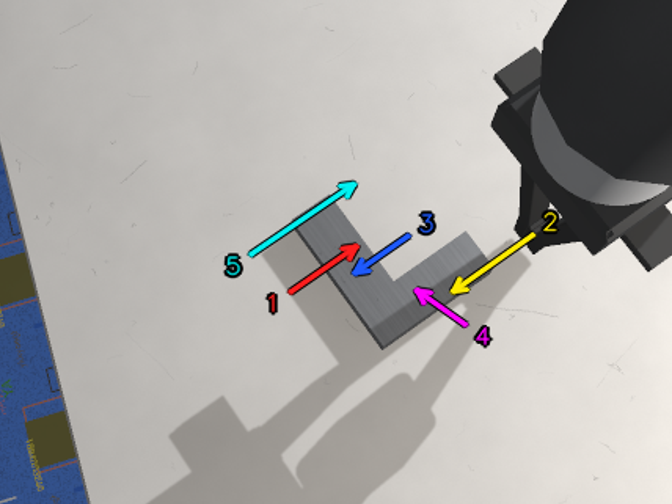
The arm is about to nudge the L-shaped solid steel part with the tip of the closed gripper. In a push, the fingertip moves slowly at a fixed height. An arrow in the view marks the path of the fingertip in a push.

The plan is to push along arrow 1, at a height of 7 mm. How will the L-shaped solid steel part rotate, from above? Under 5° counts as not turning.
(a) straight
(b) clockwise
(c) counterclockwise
b

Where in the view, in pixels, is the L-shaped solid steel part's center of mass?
[387, 274]

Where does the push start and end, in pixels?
From [290, 291] to [356, 246]
